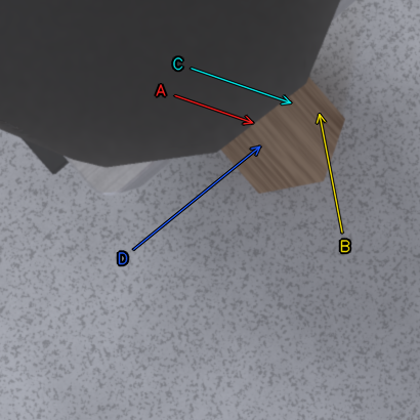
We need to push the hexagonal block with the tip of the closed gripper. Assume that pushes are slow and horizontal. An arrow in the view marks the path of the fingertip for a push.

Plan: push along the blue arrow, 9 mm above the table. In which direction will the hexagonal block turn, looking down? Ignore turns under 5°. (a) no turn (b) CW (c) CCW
a
